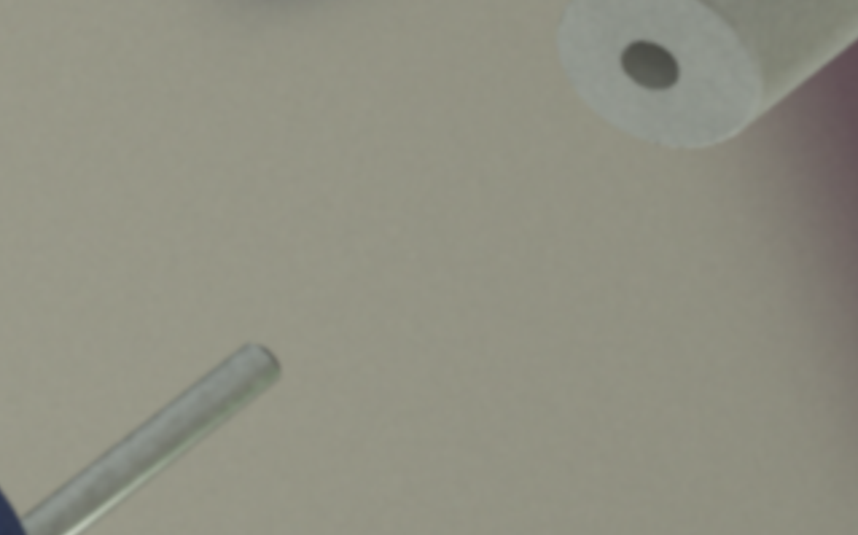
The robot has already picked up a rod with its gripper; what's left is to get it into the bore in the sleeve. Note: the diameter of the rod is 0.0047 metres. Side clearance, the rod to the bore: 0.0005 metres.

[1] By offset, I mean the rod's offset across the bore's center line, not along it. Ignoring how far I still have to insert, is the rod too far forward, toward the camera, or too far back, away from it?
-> It's too far back.
